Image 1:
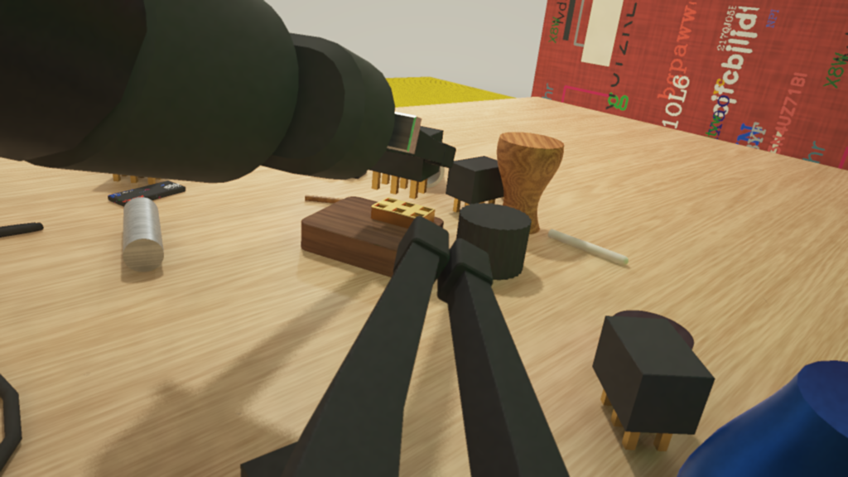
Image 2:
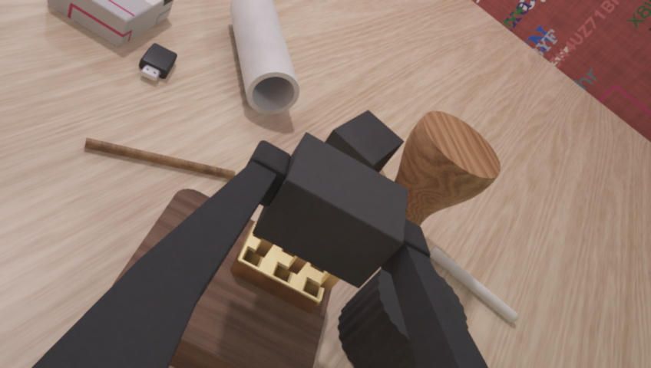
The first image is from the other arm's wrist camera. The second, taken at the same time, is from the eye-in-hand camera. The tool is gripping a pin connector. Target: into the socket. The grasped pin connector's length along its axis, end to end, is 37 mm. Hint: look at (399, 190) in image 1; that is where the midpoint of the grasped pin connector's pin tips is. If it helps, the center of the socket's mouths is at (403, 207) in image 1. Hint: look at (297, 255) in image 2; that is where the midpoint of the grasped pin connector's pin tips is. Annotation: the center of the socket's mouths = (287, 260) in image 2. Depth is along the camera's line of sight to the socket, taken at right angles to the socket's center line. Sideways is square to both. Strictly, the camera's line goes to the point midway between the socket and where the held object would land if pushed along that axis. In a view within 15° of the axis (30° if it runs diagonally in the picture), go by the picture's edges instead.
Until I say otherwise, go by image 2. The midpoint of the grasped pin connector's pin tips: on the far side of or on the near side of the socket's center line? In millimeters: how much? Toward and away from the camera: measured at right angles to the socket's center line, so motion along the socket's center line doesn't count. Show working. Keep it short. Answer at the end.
Image 2: lower end at (297, 255), socket at (287, 260)
Image 1: lower end at (399, 190), socket at (403, 207)
Let g be the gap along the axis, d the offset away from image 2's camera, and s the offset to the right in image 2
s ≈ 1.7 mm
In image 2 it looks 3.3 mm out along the axis: 0.69 g + 0.72 d = 3.3
In image 1 it looks 9.5 mm out along the axis: 0.94 g + 0.27 d - 0.22 s = 9.5
Solving: g = 12.7 mm, d = -7.6 mm
So: 7.6 mm to the near side
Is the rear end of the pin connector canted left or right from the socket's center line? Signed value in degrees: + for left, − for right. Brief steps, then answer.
Lower end at (297, 255)
30 mm back along its center line: (341, 198)
If it were straight, that would be at (341, 198)
The difference has a component of 0.0 px left
At about 3.36 px/mm, that's 0.0 / 3.36 = 0.0 mm
Its rear end leans asin(0.0 / 30) = 0° that way
So: 0
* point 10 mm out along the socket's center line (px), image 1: (405, 191)
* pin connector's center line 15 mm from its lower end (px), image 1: (401, 165)
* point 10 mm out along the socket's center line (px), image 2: (299, 244)
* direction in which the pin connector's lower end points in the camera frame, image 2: [-0.47, 0.64, 0.61]
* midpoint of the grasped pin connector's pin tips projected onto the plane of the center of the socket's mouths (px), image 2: (281, 275)
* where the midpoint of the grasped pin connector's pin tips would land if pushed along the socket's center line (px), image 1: (397, 211)
